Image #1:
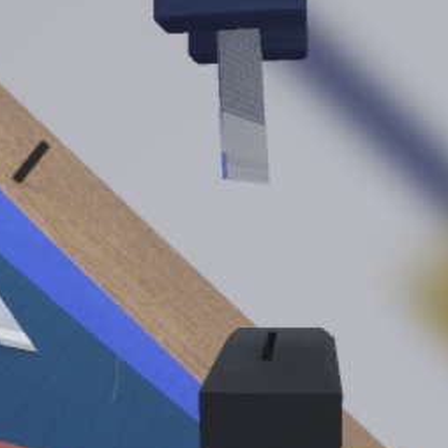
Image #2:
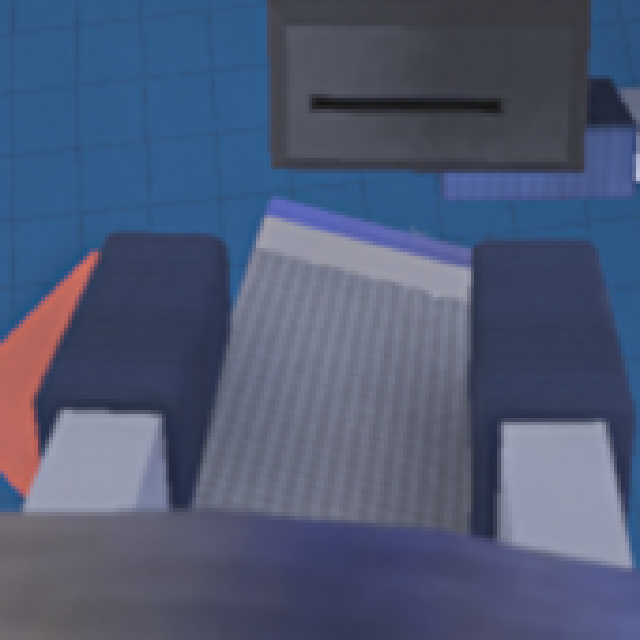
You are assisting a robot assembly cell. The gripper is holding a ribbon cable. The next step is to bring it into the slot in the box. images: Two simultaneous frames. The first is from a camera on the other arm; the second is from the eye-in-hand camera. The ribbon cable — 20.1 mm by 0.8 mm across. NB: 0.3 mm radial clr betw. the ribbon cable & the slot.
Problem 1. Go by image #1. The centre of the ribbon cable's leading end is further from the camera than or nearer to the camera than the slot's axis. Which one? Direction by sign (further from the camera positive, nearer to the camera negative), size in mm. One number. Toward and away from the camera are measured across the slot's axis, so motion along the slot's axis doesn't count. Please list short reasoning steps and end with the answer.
Image #1: tip at [247, 181], slot at [269, 343]
Image #2: tip at [375, 228], slot at [408, 105]
Let g be the gap along the axis, d the offset away from image #1's camera, and s the offset to the right in image #1
s ≈ -3.2 mm
In image #1 it looks 25.9 mm out along the axis: 0.98 g + 0.22 d = 25.9
In image #2 it looks -2.5 mm across the axis (right is positive): -0.99 d - 0.11 s = -2.5
Solving: g = 25.8 mm, d = 2.9 mm
Answer: 2.9

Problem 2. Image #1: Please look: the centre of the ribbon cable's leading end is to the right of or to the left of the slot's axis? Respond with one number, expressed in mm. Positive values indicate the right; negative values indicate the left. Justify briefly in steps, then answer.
Tip at [247, 181], slot at [269, 343]
Gap along the axis ≈ 25.9 mm
Pushed straight in, it lands at [249, 340]
Its miss has a component of 19.8 px to the left
Scale that way ≈ 6.12 px/mm
Offset = 19.8 / 6.12 = 3.2 mm
Answer: -3.2

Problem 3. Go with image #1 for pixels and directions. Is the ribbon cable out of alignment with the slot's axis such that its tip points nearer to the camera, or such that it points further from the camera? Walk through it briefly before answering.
If it were straight, the ribbon cable would be seen about 90° from end-on
It's seen about 94° from end-on
Its rear end leans 94 - 90 = 4° further from the camera, so its tip points nearer to the camera
Answer: nearer

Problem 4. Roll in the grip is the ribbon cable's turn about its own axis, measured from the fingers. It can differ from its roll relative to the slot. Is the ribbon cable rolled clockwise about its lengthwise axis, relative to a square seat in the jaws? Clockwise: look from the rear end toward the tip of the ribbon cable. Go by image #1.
yes

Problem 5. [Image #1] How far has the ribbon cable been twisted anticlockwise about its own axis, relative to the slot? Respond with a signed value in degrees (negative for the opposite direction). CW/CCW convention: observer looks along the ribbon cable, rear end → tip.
-14

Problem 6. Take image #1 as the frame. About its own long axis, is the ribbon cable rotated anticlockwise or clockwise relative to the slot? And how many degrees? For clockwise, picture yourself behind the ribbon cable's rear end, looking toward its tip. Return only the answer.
clockwise, 14°

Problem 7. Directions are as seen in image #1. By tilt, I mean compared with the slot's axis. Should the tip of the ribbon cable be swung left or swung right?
It should be swung left.

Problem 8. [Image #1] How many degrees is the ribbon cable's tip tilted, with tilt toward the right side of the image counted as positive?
3°
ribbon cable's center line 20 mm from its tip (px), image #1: [241, 60]
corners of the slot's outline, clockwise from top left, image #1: [268, 330], [276, 330], [270, 359], [260, 359]
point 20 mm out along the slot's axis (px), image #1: [268, 219]
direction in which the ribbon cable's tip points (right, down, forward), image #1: [0.06, 0.98, 0.20]
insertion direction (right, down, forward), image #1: [0.00, 0.97, 0.25]
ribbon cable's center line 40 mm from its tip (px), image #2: [328, 483]
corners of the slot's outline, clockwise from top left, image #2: [312, 97], [504, 99], [503, 113], [312, 110]
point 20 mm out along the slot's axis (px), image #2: [405, 171]
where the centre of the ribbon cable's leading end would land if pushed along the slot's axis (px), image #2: [383, 135]

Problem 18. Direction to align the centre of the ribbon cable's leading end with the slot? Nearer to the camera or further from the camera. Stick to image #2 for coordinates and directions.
nearer
